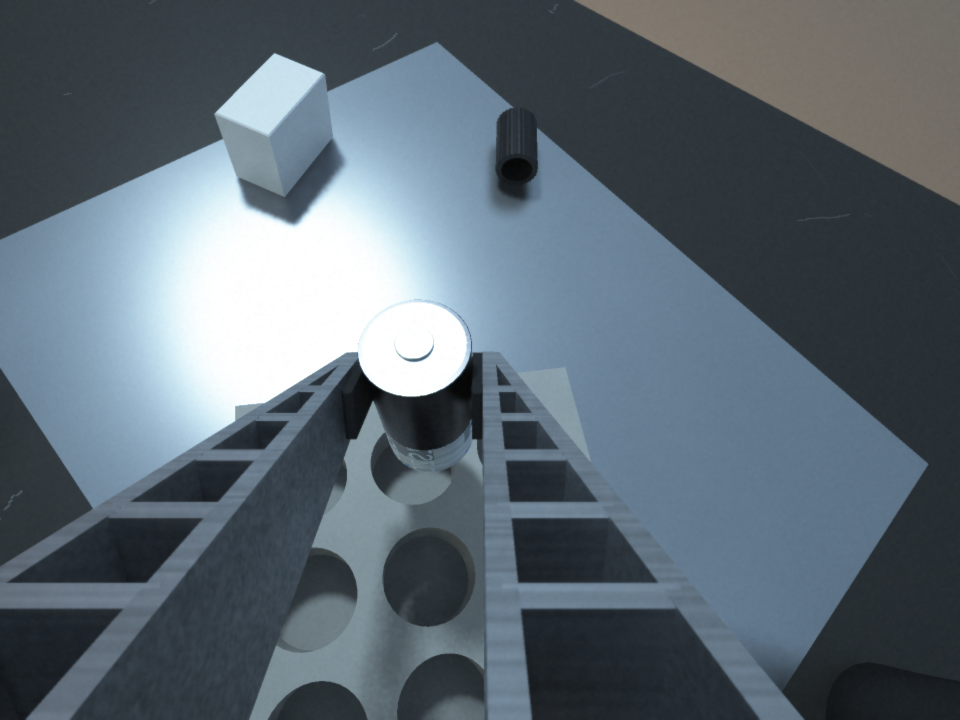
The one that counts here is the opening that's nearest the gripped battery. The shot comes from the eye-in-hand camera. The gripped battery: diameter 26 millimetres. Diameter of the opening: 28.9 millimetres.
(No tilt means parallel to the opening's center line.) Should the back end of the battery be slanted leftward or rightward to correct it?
It should be slanted rightward.
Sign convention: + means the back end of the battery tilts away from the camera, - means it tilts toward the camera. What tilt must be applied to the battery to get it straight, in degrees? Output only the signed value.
-3
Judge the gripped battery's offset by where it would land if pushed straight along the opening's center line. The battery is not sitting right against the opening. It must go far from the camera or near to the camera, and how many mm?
Near to the camera, by 3.7 mm.
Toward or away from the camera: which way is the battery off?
Away from the camera
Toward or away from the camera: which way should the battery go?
Toward the camera
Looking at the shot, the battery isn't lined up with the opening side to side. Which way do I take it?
Left
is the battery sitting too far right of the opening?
yes
